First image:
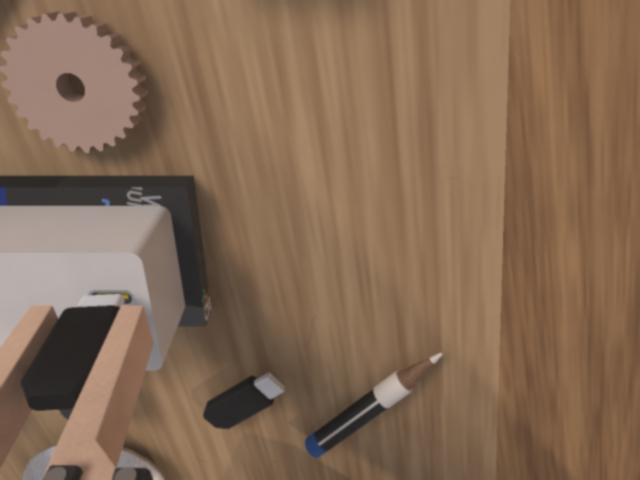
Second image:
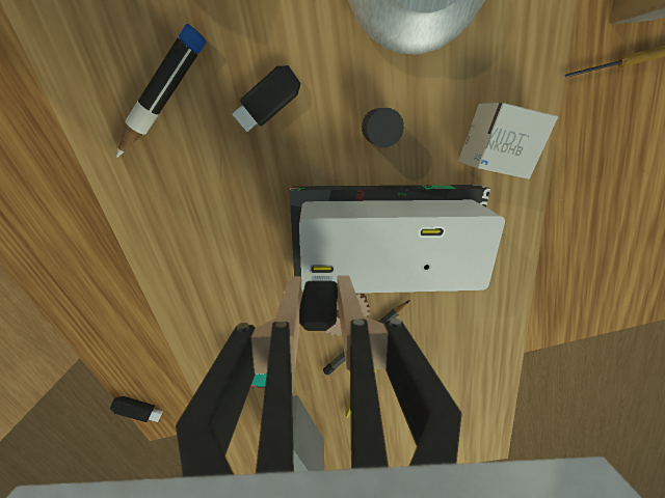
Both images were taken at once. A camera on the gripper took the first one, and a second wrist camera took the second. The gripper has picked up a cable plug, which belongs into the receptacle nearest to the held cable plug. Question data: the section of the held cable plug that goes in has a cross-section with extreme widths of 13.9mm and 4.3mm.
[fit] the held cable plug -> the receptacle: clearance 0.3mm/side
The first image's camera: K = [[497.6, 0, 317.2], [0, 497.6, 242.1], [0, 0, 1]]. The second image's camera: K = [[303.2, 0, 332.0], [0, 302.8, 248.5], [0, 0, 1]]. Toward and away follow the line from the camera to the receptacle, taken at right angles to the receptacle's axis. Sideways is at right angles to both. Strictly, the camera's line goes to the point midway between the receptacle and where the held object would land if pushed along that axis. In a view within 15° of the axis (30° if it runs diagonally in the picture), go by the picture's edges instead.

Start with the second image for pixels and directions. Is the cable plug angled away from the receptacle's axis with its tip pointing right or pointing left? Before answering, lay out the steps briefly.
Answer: Tip at (322, 278)
30 mm back along its center line: (318, 306)
If it were straight, that would be at (323, 306)
The difference has a component of 4.8 px left
At about 1.85 px/mm, that's 4.8 / 1.85 = 2.6 mm
Its back end leans asin(2.6 / 30) = 5° that way, so its tip points right
Answer: Right
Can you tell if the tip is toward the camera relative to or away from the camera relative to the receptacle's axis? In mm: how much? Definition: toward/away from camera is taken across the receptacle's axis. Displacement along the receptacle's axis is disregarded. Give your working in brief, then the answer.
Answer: The second image: tip at (322, 278), receptacle at (322, 269)
The first image: tip at (103, 299), receptacle at (111, 298)
Let g be the gap along the axis, d the offset away from the second image's camera, and s the offset to the right in the second image
s ≈ -0.1 mm
In the second image it looks 5.8 mm out along the axis: 0.48 g + 0.88 d = 5.8
In the first image it looks 1.7 mm out along the axis: 0.66 g - 0.61 d + 0.45 s = 1.7
Solving: g = 5.8 mm, d = 3.4 mm
Answer: 3.4 mm away
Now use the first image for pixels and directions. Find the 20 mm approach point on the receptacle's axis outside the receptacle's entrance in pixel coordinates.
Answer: (89, 334)
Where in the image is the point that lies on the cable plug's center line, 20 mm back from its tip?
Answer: (84, 337)
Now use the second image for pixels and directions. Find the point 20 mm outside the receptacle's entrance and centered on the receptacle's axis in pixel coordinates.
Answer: (322, 285)
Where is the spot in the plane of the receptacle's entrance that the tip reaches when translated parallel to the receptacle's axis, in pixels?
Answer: (322, 274)
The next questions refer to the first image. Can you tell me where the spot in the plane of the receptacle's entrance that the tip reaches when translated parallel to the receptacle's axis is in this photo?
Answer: (109, 290)
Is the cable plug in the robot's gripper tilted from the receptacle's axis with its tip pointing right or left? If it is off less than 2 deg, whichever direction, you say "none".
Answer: Left
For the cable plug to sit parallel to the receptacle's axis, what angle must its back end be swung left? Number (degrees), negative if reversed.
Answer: 4
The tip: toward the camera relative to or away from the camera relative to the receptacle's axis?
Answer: Toward
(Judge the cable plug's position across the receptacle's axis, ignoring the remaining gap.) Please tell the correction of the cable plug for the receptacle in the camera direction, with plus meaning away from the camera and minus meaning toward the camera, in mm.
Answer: +2.8 mm
